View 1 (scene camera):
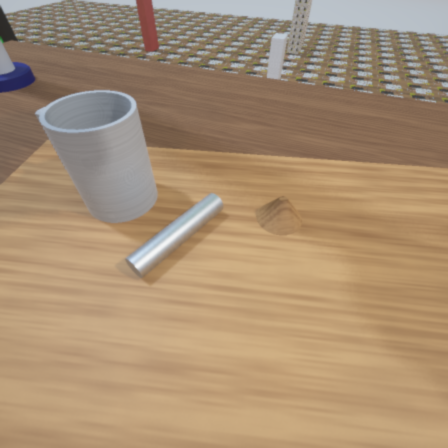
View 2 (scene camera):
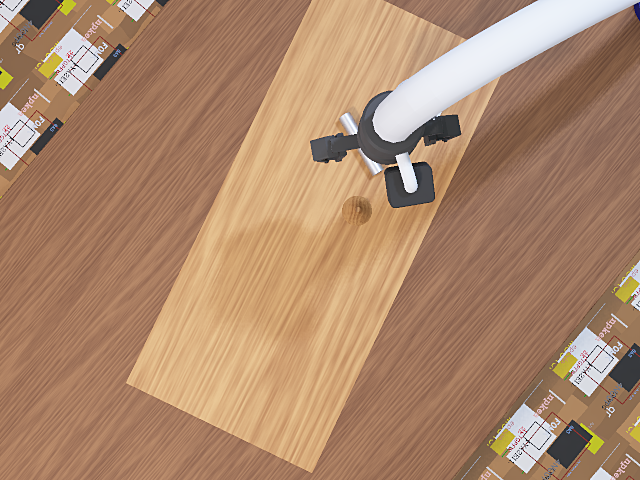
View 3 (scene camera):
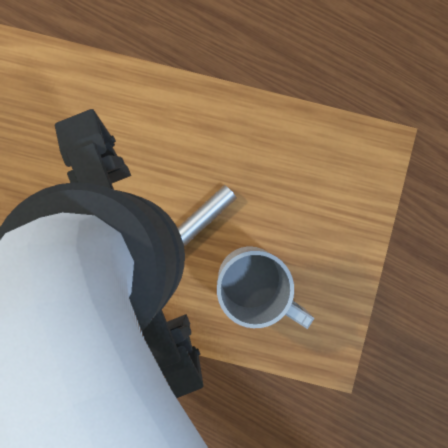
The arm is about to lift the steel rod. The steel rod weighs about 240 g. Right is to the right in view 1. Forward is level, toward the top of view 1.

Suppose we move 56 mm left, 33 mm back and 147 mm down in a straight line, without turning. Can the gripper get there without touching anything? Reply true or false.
false
